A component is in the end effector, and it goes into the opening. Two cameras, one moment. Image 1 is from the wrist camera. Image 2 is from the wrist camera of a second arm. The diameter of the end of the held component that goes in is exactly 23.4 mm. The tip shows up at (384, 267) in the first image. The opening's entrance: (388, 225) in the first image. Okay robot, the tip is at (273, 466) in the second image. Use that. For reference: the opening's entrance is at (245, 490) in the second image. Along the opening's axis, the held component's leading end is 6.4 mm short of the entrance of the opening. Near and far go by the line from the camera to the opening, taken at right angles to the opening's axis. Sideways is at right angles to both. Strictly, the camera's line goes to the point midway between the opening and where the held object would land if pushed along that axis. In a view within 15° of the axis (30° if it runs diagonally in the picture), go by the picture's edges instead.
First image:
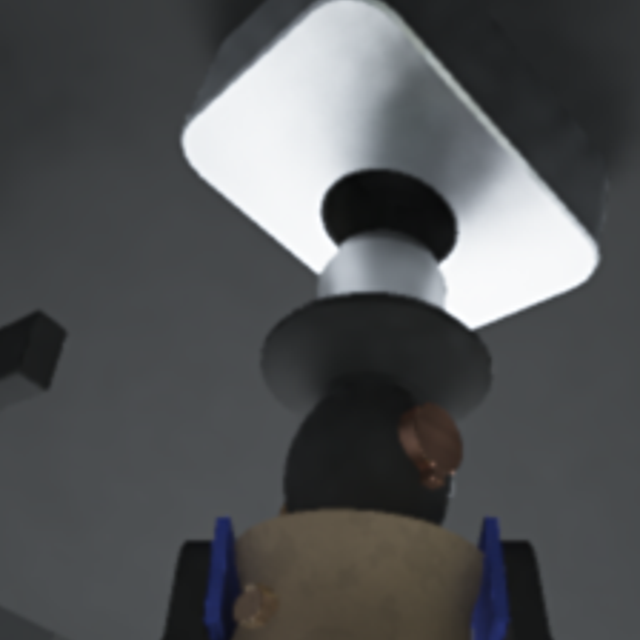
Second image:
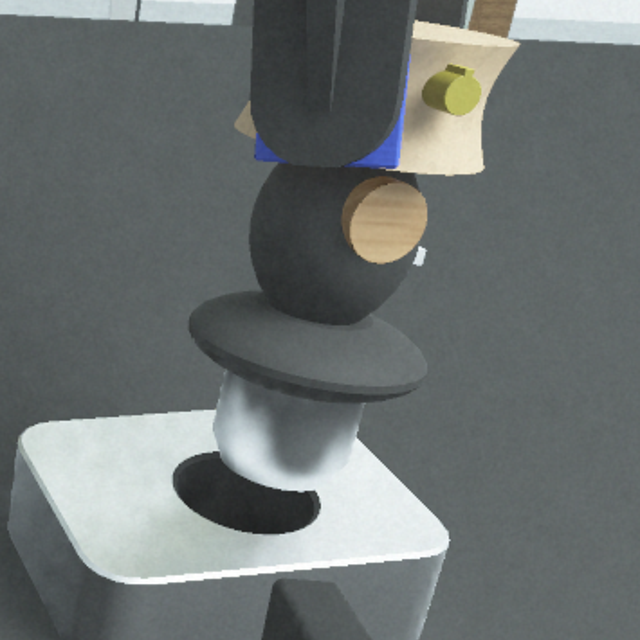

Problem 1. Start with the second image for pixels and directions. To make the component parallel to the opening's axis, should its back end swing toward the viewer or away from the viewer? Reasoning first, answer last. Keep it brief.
If it were straight, the component would be seen about 59° from end-on
It's seen about 67° from end-on
Its back end leans 67 - 59 = 8° away from the viewer, so its tip points toward the viewer
Final answer: toward
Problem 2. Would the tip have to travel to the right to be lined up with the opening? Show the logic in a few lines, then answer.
Tip at (273, 466), opening at (245, 490)
Gap along the axis ≈ 6.4 mm
Pushed straight in, it lands at (267, 496)
Its miss has a component of 22.3 px to the right
Scale that way ≈ 5.87 px/mm
Offset = 22.3 / 5.87 = 3.8 mm
Final answer: no
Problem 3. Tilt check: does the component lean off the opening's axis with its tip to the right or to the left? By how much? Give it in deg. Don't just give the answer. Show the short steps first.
Tip at (273, 466)
50 mm back along its center line: (342, 195)
If it were straight, that would be at (331, 206)
The difference has a component of 9.0 px to the right
At about 6.57 px/mm, that's 9.0 / 6.57 = 1.4 mm
Its back end leans asin(1.4 / 50) = 2° that way, so its tip points to the left
Final answer: left, 2°
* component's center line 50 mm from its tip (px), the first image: (364, 513)
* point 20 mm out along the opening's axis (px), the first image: (363, 311)
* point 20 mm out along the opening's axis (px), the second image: (265, 396)
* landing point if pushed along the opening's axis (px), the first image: (391, 241)
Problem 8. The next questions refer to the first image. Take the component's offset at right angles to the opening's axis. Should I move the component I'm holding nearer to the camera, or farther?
I should move it nearer.
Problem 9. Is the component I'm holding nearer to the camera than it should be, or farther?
It's farther than it should be.
